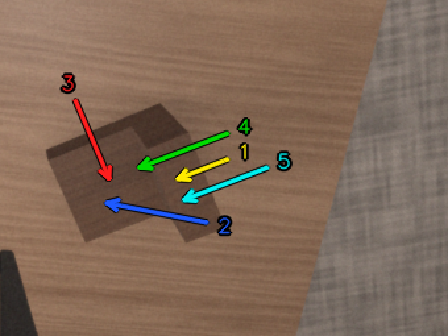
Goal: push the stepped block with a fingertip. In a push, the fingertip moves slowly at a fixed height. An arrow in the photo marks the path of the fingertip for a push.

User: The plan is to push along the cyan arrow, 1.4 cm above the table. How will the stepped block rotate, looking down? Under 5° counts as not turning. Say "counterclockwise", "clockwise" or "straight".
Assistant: clockwise
